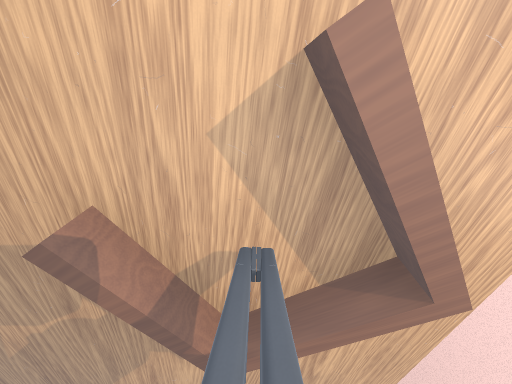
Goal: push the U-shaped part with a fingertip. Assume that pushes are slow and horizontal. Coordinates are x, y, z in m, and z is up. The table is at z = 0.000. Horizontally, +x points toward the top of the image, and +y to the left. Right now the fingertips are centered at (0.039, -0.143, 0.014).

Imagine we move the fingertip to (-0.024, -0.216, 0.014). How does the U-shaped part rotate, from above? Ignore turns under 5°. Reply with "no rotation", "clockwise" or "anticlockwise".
no rotation

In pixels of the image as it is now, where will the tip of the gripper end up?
(359, 320)
